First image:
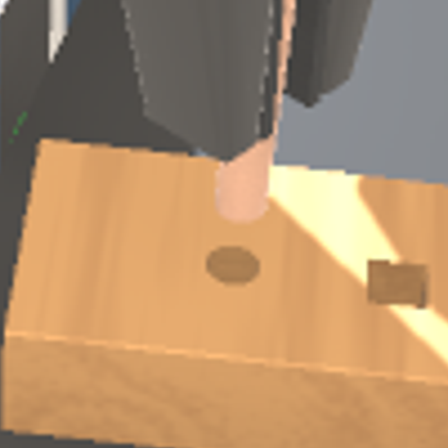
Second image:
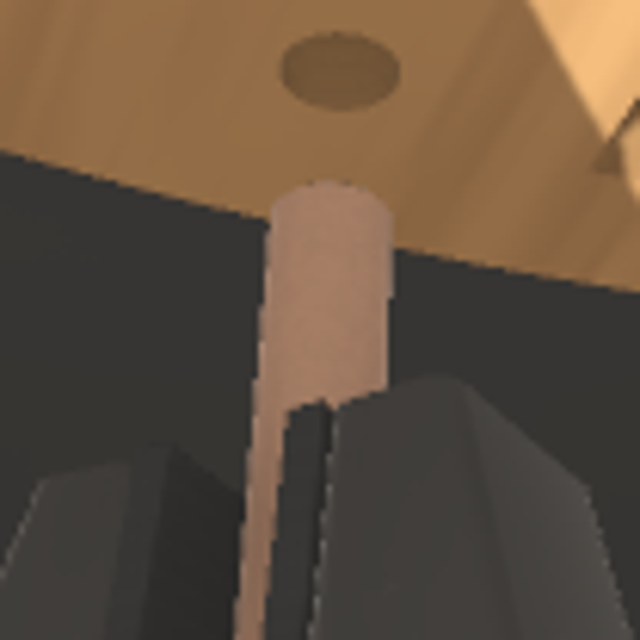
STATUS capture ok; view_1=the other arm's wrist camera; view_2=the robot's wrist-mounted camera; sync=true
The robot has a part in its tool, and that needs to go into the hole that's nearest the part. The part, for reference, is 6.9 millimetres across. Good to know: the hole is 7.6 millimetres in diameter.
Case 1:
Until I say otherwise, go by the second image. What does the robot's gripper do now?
It's lined up and straight, so slide it straight in.
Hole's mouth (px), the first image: [232, 265]
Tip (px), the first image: [239, 208]
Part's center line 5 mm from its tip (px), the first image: [243, 181]
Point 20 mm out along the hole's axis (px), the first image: [247, 158]
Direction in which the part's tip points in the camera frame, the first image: [-0.09, 0.65, 0.76]
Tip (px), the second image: [331, 209]
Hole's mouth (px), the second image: [339, 72]
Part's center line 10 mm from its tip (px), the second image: [323, 350]
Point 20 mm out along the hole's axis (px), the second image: [326, 337]
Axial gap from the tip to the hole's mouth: 10.9 mm
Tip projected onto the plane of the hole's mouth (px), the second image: [338, 72]
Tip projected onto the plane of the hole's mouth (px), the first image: [232, 265]
